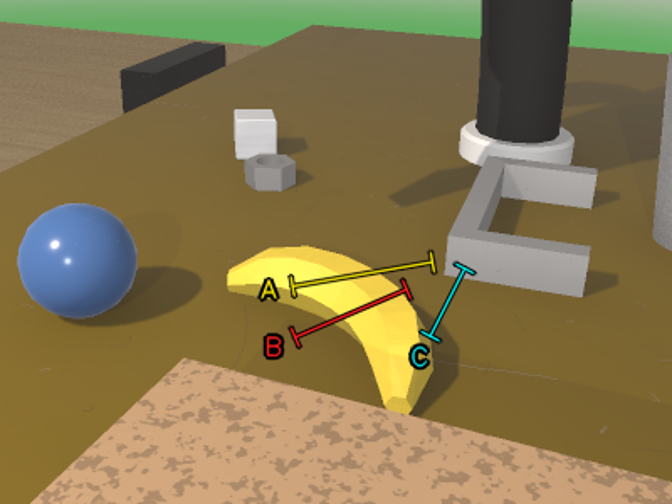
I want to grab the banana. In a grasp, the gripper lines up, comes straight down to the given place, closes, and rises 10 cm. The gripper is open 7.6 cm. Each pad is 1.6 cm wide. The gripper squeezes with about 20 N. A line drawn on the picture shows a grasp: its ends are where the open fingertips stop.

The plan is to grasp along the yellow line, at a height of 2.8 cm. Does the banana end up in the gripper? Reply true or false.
false
